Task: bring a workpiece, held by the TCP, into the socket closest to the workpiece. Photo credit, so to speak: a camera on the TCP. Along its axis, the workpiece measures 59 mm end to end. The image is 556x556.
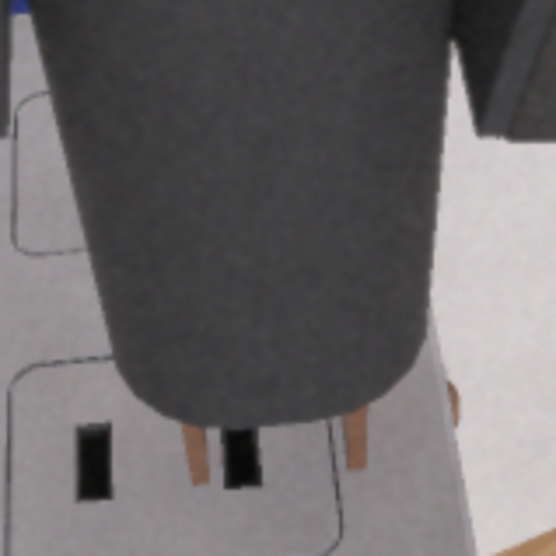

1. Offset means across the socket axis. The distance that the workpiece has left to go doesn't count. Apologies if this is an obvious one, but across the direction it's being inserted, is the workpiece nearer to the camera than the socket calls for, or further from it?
nearer

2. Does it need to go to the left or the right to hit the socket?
left

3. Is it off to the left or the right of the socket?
right
